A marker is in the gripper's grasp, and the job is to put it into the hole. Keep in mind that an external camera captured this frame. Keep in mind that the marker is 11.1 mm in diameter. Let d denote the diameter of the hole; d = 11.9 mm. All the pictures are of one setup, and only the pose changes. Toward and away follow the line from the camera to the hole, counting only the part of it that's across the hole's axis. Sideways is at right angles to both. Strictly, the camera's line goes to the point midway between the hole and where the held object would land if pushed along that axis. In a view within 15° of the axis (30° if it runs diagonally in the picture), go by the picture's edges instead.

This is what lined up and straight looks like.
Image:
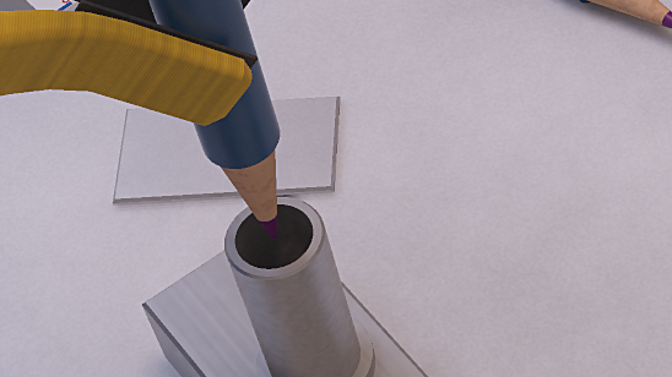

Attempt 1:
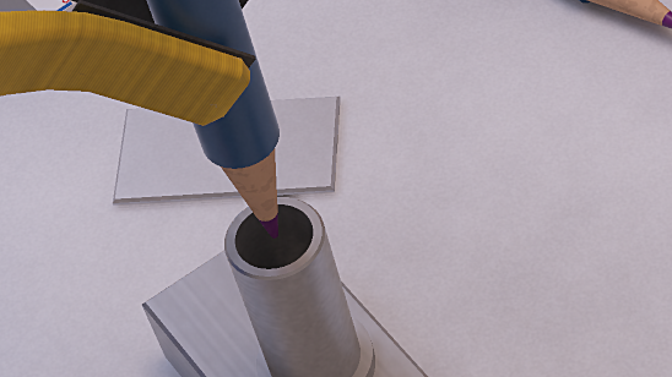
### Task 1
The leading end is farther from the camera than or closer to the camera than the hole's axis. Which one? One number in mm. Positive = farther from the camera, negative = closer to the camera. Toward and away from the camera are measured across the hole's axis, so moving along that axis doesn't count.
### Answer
0.0
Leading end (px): [274, 235]
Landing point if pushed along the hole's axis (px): [274, 235]

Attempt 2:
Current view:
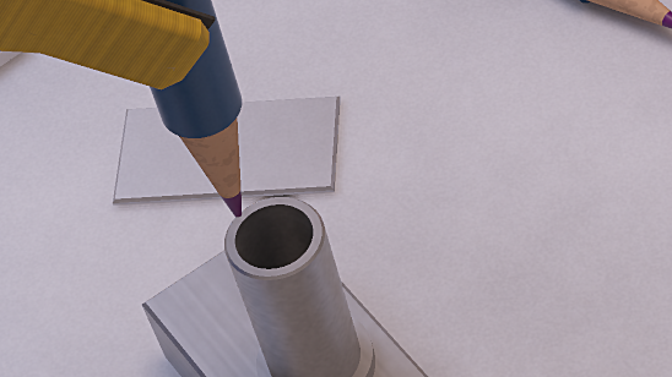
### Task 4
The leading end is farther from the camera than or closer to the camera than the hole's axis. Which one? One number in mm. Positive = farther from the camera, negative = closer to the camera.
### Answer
-2.7
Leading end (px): [238, 214]
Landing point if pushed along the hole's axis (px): [253, 258]

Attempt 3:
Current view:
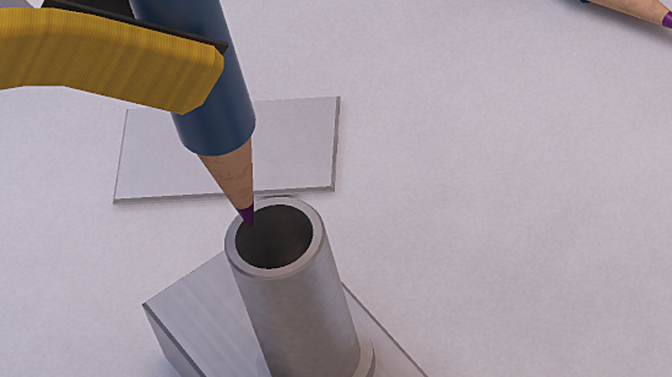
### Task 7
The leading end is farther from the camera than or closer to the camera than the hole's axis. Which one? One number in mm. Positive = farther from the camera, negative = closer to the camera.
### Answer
3.7
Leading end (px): [250, 223]
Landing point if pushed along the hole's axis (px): [250, 223]

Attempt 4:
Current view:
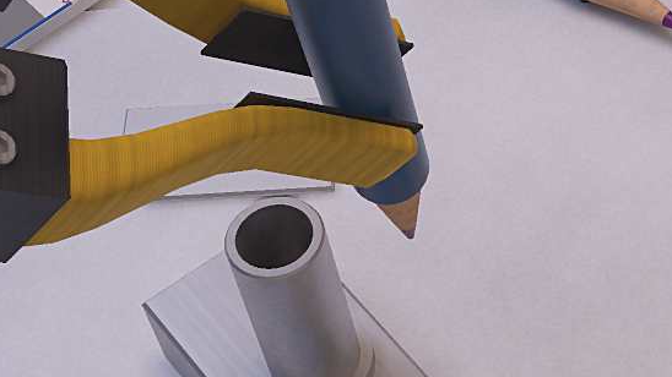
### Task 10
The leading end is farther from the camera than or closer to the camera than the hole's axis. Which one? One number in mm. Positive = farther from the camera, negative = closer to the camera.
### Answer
-8.6
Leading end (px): [410, 235]
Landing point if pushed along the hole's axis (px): [412, 244]

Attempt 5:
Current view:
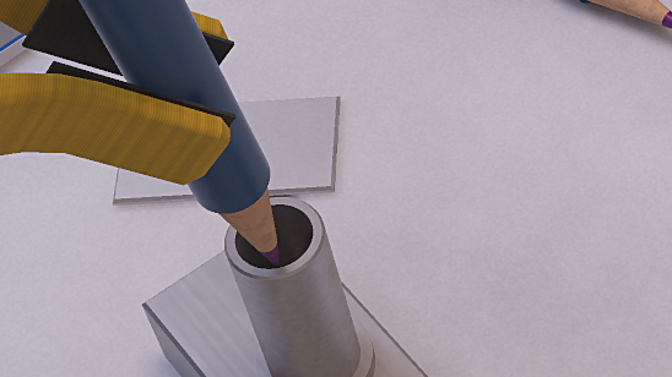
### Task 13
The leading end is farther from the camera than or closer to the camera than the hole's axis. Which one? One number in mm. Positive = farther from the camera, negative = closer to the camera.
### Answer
-4.9
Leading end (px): [276, 262]
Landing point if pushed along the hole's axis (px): [277, 262]
